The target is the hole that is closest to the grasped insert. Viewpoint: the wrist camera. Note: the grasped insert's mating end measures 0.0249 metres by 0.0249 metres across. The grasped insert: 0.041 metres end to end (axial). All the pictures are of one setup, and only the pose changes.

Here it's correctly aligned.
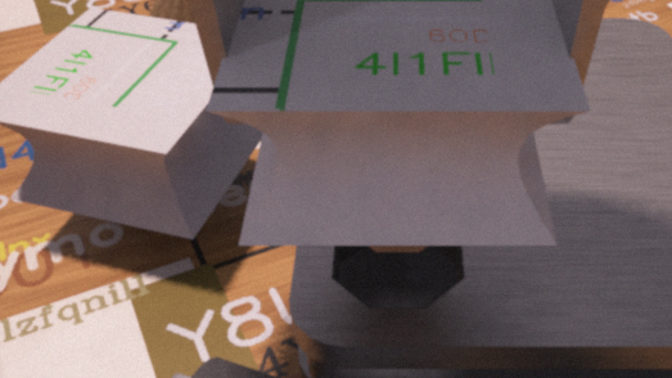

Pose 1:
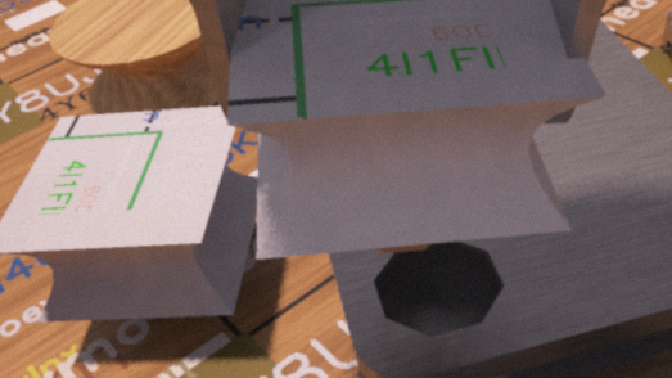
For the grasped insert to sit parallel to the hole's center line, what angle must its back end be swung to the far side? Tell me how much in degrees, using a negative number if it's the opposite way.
0

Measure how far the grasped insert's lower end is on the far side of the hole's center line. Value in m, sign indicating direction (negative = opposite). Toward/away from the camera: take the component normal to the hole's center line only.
-0.0018

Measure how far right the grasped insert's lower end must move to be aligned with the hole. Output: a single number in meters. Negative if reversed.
+0.0068

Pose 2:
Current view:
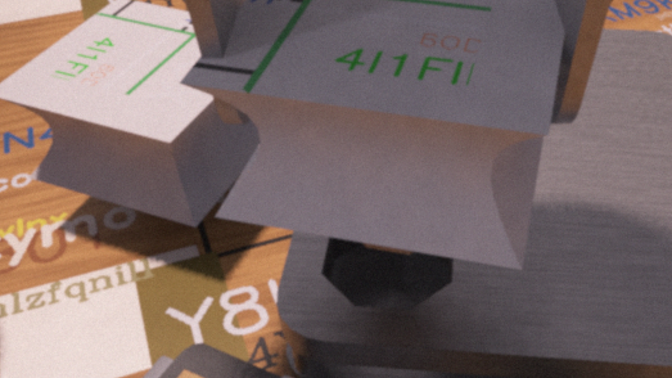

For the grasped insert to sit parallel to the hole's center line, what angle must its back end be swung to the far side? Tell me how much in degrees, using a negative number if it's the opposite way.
0

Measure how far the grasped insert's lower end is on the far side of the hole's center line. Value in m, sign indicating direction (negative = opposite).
-0.0010

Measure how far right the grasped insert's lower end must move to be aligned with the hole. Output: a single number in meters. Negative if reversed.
-0.0022

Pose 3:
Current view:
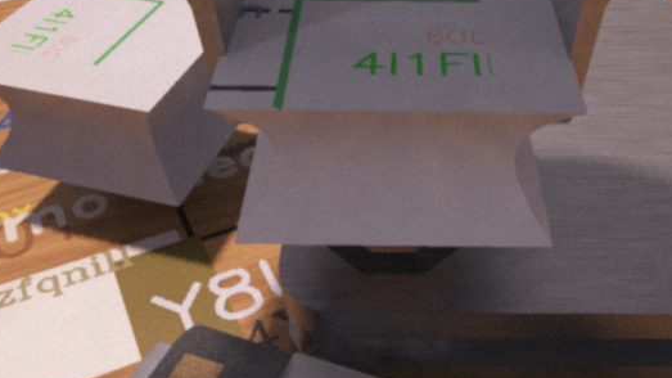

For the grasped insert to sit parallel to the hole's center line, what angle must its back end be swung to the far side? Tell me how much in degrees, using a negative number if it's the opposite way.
0

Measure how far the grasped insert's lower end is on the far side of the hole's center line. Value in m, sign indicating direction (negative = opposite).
+0.0001

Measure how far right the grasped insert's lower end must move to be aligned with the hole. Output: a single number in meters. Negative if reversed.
0.0000

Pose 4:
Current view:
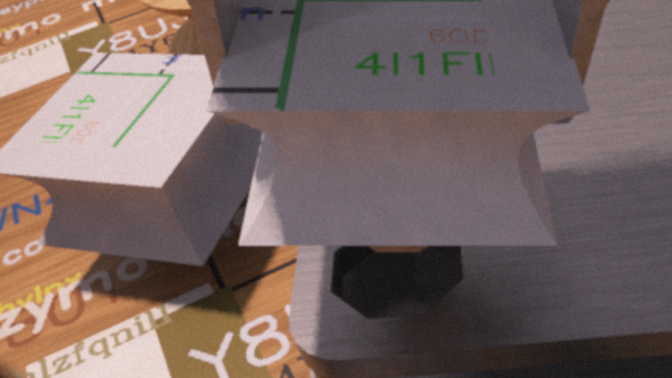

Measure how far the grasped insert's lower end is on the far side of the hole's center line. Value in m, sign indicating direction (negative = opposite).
+0.0019

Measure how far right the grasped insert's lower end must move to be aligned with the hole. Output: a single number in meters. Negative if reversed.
-0.0025

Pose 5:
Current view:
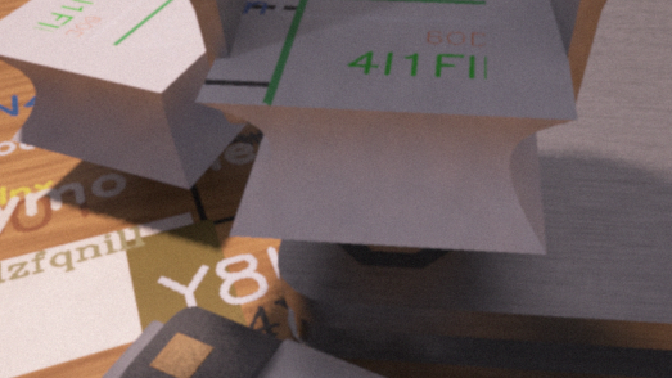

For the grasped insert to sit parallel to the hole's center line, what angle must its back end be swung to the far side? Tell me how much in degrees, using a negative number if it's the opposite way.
0

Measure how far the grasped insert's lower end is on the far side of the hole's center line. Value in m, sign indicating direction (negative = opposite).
+0.0001

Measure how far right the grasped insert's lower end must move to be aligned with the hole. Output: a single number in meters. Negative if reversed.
-0.0001

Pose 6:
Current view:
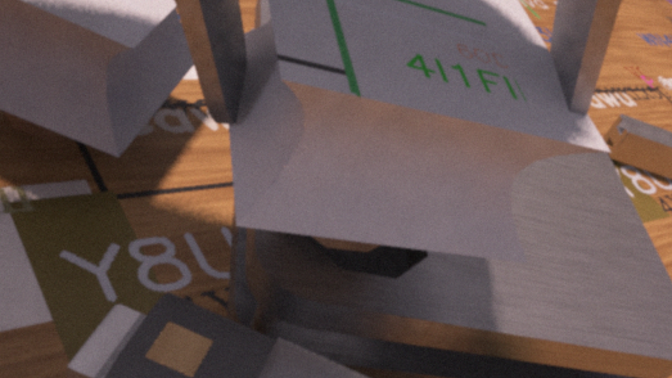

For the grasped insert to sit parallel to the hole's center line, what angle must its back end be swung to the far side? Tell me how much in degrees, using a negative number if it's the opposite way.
0

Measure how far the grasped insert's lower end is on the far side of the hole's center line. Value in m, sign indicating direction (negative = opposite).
-0.0035

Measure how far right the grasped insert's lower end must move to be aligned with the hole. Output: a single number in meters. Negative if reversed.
+0.0052

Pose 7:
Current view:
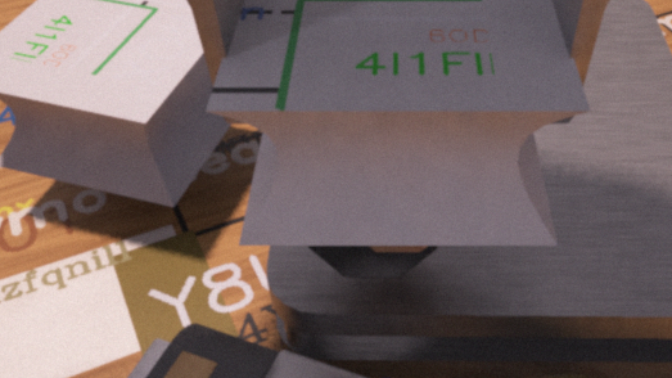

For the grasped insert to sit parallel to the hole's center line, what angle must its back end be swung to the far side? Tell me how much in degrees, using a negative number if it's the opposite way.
-3

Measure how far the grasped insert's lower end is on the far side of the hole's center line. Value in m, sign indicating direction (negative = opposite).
-0.0068

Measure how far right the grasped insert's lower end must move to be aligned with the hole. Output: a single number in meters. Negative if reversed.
-0.0050
